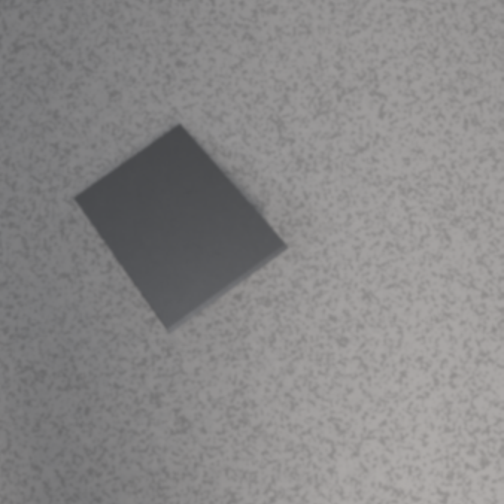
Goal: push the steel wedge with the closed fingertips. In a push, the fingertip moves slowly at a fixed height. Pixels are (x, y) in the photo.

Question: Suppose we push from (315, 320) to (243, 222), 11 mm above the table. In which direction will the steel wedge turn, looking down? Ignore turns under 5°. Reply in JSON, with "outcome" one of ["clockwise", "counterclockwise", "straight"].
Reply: {"outcome": "counterclockwise"}
